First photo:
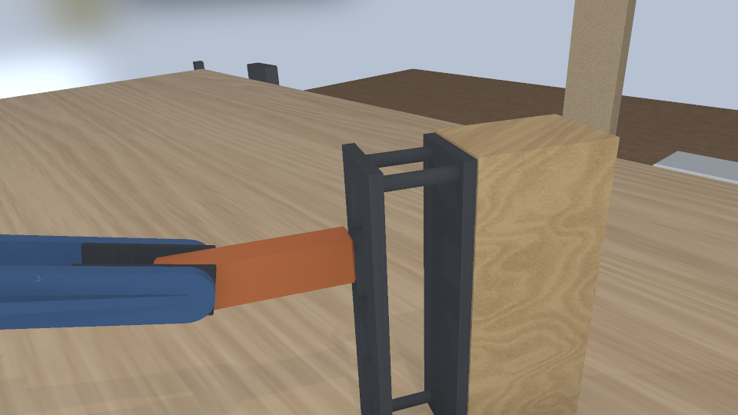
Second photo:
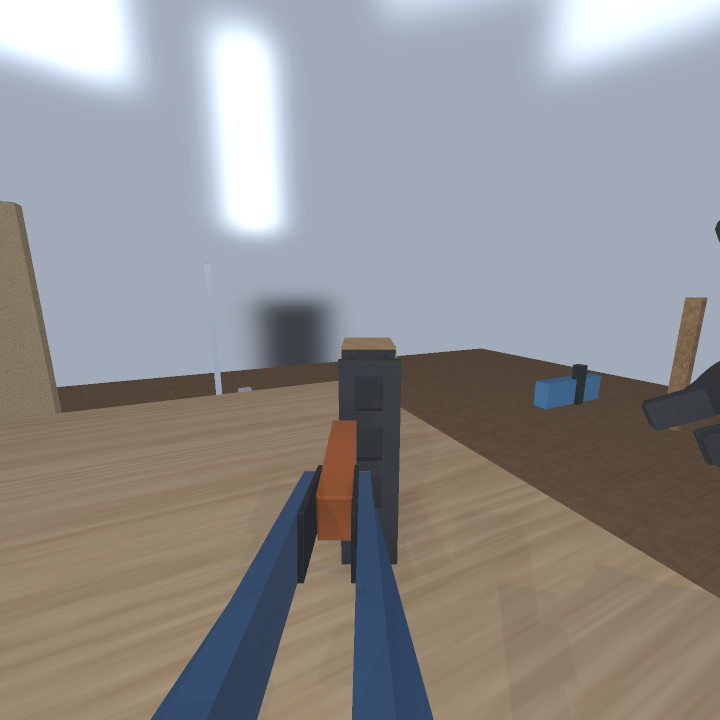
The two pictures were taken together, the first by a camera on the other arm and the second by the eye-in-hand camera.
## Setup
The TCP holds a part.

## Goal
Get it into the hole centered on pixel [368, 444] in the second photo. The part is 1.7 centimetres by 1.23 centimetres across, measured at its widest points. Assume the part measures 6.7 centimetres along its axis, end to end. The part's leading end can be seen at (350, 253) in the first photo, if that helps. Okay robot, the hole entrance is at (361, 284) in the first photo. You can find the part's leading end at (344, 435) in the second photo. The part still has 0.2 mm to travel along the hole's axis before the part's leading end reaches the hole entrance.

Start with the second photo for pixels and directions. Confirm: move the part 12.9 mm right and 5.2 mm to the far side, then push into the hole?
Yes. It's already straight, so go ahead.
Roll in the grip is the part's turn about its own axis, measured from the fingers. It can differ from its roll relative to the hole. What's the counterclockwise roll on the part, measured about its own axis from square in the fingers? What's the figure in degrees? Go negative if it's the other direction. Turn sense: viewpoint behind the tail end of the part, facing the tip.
0
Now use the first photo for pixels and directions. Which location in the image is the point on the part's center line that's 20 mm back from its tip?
(296, 263)
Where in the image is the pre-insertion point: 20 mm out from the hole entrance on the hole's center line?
(304, 295)
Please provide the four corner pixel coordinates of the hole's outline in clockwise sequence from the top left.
(354, 251), (365, 271), (368, 318), (357, 296)
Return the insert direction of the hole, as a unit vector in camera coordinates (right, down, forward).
[0.96, -0.16, 0.24]
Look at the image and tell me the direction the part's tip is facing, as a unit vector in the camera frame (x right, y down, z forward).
[0.96, -0.16, 0.24]
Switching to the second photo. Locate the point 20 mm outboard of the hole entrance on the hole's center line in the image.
(369, 463)
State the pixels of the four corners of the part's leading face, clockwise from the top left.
(334, 421), (354, 421), (355, 448), (335, 448)
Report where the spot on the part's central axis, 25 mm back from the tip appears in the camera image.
(342, 458)
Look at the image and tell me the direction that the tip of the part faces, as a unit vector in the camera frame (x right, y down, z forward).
[0.01, -0.20, 0.98]
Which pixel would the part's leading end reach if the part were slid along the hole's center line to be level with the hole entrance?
(344, 434)
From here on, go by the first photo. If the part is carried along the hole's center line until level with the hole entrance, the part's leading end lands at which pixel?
(351, 253)
